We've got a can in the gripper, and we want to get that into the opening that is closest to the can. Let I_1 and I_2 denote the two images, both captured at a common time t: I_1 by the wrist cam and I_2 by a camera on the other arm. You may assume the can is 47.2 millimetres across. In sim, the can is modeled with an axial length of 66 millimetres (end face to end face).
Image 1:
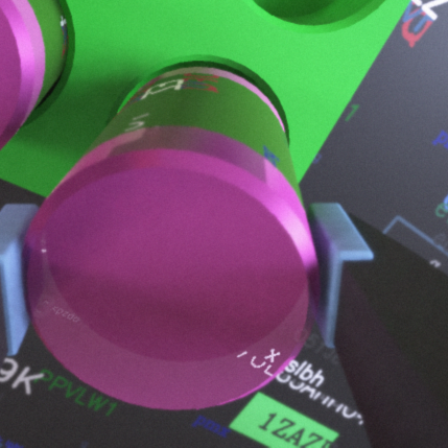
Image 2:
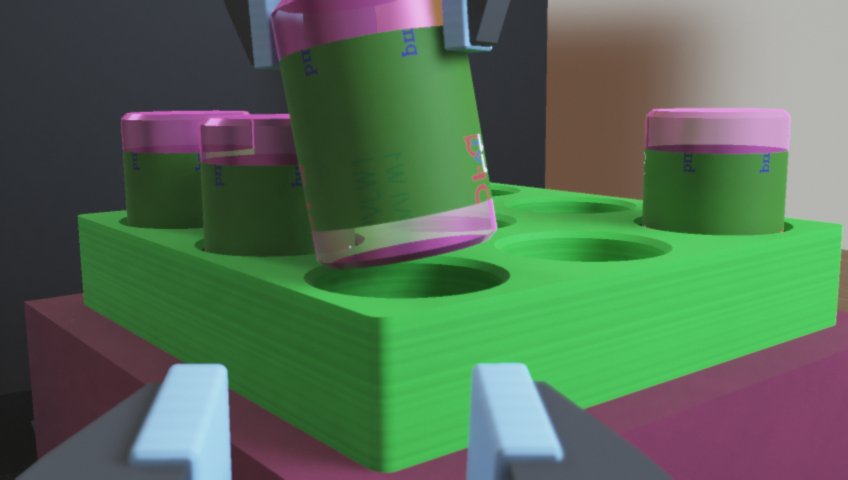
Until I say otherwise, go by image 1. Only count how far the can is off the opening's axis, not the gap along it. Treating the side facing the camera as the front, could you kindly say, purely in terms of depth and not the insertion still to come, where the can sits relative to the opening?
In front of it

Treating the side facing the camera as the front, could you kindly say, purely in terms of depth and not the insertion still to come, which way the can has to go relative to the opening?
Toward the back

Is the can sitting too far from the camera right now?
No

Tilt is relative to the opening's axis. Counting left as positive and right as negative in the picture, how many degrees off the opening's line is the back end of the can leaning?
10.1°

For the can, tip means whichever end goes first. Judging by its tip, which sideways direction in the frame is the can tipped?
Right
